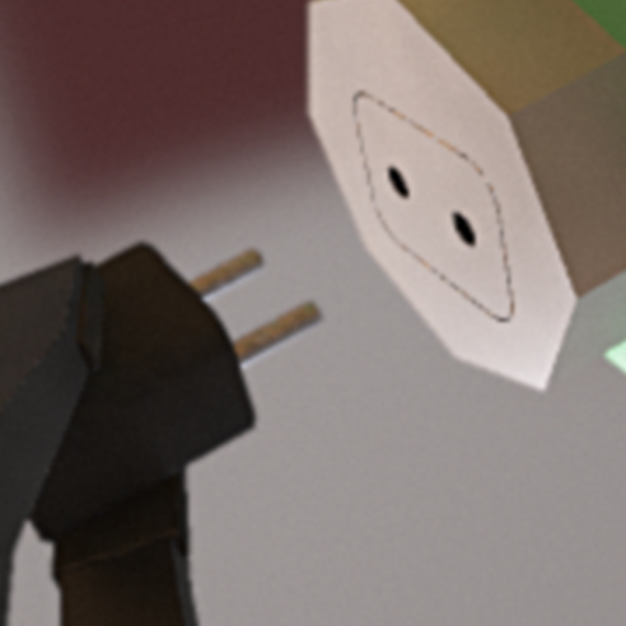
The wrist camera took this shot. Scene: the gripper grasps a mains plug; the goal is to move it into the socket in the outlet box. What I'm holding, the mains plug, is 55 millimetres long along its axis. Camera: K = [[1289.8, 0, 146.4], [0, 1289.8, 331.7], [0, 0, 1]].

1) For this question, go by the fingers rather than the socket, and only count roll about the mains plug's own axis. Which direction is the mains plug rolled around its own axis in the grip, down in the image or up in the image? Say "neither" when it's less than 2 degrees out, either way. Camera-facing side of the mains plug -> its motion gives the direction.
Down

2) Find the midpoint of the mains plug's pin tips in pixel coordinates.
[287, 283]

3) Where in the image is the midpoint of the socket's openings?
[430, 205]

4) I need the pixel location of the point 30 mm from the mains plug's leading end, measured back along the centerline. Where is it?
[129, 369]

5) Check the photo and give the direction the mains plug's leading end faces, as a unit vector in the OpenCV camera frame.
[0.87, -0.47, 0.17]

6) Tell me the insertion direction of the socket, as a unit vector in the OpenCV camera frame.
[0.87, -0.47, 0.16]

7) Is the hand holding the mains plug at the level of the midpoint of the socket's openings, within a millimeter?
No

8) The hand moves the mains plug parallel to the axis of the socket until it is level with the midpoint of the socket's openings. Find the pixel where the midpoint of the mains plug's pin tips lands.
[428, 205]

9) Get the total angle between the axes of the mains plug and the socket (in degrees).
0.4 degrees
